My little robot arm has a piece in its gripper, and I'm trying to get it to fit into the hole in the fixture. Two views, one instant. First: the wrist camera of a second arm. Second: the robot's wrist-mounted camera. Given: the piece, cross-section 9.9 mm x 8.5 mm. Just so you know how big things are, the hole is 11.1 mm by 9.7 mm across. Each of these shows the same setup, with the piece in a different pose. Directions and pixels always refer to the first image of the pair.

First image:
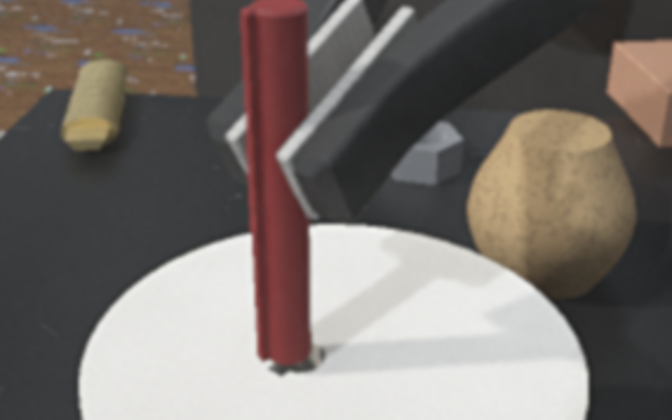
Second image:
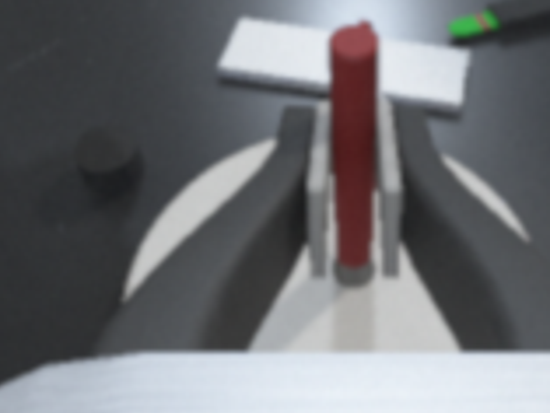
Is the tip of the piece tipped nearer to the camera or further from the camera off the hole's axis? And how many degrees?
0°
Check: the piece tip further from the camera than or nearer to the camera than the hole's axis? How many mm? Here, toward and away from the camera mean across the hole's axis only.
1.8 mm nearer
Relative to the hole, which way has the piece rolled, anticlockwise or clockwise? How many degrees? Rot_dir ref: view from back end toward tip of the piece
21° clockwise
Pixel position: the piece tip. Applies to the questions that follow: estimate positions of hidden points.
(288, 352)

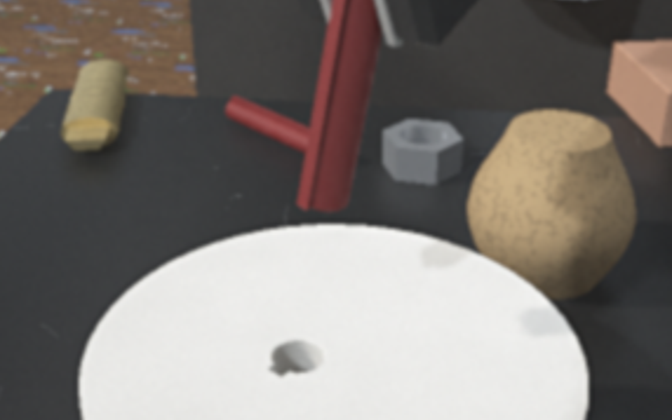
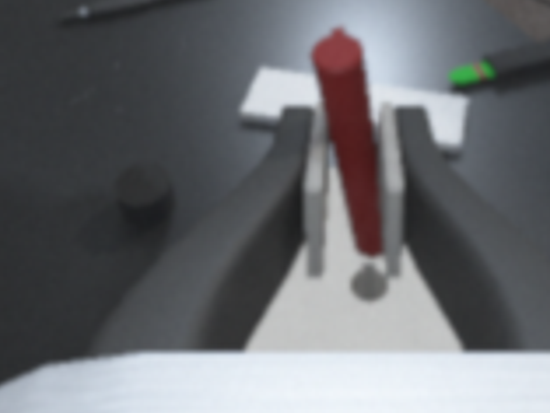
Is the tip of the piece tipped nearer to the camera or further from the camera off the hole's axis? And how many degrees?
2° nearer
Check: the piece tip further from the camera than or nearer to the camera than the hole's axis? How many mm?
5.7 mm further
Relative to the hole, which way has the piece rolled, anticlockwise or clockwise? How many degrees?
0°
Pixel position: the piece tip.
(323, 201)

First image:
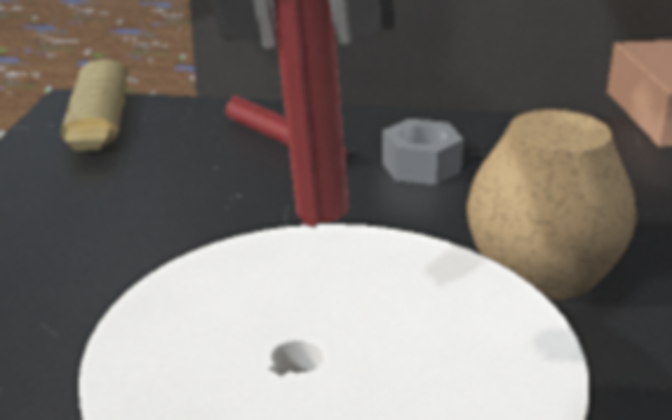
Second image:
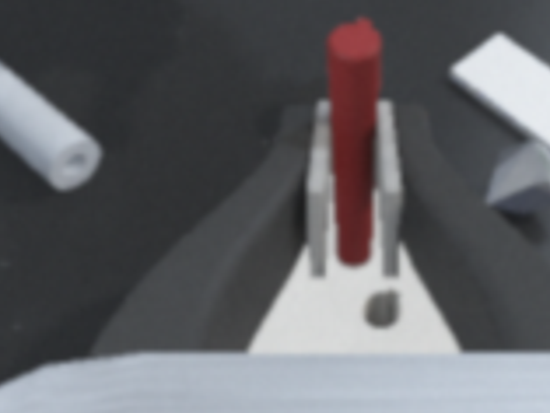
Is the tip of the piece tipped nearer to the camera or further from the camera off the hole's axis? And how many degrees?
4° further
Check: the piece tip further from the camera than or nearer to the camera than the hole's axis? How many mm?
0.8 mm nearer
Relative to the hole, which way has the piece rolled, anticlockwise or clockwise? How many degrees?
19° anticlockwise
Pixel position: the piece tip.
(322, 211)
